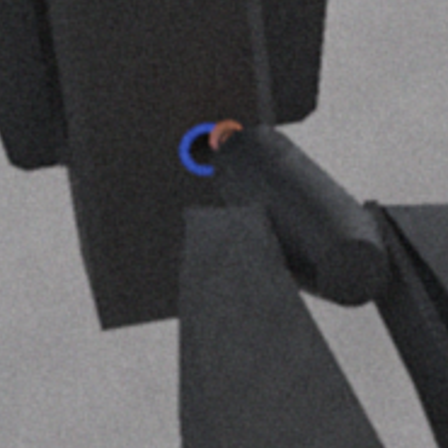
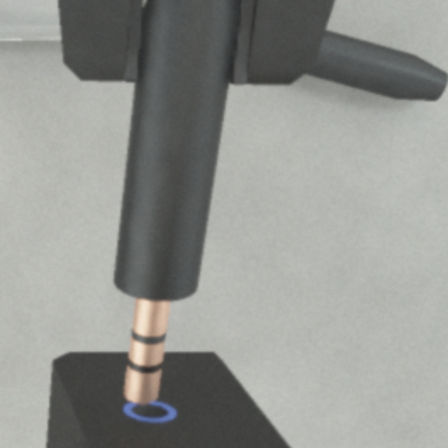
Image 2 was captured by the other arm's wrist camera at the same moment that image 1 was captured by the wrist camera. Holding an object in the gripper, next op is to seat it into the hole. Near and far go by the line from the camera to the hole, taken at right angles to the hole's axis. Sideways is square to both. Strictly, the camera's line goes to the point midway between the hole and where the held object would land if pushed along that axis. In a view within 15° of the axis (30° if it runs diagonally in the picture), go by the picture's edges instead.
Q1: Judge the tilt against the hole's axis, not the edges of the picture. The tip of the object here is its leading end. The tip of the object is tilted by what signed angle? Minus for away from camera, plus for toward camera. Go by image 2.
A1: -9.4°

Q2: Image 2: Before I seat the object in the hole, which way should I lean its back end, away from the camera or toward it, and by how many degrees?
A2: Away from the camera, by 9.4 degrees.

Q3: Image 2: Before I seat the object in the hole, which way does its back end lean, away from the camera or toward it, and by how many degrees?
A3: Toward the camera, by 9.4 degrees.

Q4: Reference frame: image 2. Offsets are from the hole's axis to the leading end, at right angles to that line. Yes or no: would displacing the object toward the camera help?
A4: No

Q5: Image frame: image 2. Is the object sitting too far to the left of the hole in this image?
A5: Yes

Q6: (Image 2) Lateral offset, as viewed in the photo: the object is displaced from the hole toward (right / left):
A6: Left
